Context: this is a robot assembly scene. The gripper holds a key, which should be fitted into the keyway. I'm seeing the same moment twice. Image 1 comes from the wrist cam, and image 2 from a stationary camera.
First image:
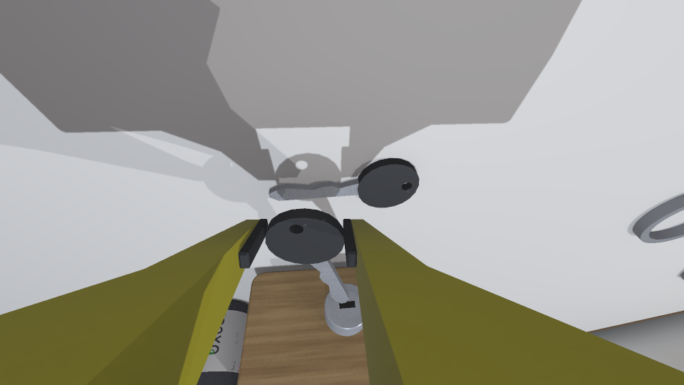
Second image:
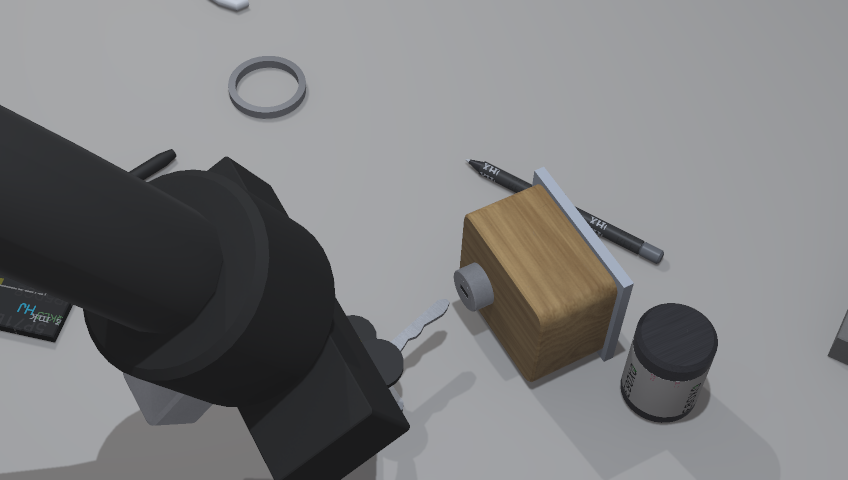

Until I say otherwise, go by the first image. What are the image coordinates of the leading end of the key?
(343, 300)
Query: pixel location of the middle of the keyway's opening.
(347, 304)
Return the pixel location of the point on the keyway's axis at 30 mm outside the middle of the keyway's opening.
(351, 272)
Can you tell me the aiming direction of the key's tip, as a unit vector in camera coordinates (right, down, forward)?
[0.26, 0.69, 0.68]
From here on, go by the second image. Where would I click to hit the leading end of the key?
(447, 301)
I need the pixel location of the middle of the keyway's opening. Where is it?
(464, 291)
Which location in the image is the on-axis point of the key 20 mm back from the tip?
(415, 329)
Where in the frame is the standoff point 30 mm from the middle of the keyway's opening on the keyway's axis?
(404, 317)
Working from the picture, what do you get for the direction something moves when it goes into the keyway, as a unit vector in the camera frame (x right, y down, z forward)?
[0.88, -0.37, 0.31]
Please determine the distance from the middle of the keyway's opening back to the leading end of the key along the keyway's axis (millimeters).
9.7 mm
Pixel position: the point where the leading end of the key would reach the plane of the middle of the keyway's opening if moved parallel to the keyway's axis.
(467, 292)
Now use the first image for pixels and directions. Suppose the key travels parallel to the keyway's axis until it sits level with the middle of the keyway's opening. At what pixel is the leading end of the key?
(342, 309)
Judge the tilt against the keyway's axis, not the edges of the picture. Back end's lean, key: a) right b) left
b
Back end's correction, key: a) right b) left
a
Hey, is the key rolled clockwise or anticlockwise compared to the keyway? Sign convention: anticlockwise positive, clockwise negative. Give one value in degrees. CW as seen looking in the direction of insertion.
-4
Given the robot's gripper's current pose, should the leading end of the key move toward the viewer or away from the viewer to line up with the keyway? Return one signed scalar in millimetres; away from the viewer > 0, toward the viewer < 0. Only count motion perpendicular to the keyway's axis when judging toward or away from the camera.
2.3
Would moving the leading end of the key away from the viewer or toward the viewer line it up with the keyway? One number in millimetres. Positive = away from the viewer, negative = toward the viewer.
2.3
